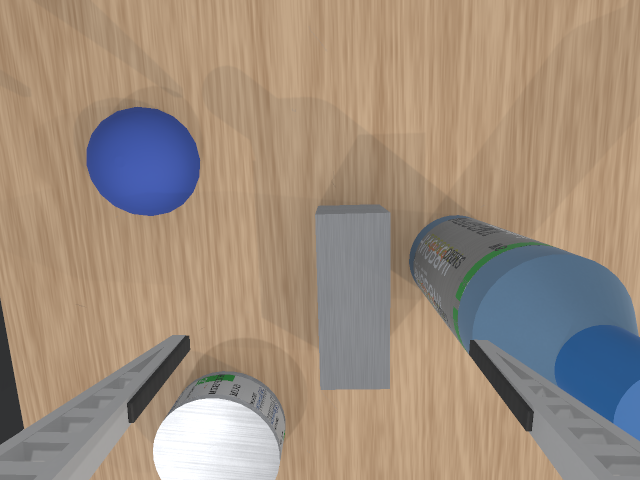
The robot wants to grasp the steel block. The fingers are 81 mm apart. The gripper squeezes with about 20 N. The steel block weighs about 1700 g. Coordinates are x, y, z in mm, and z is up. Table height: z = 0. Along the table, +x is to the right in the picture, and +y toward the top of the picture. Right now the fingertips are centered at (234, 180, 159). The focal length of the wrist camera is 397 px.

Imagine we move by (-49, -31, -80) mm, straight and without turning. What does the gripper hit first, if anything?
Nothing

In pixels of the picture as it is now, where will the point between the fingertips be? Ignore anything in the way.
(232, 331)

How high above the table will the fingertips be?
79 mm
